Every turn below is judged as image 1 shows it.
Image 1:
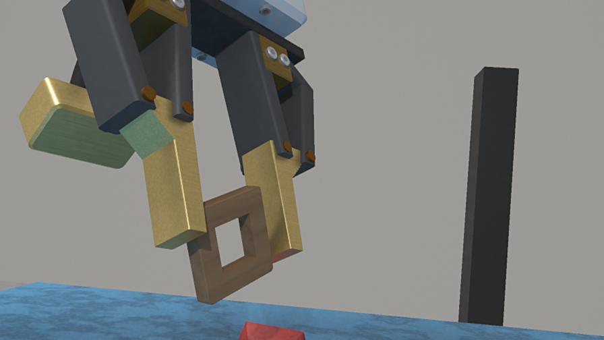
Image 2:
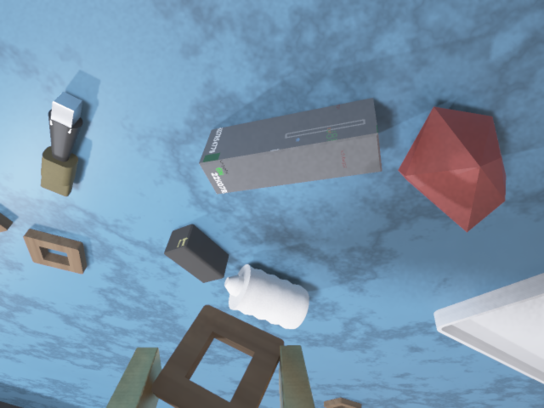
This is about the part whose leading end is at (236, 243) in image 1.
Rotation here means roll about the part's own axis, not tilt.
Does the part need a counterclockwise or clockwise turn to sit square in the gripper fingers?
clockwise
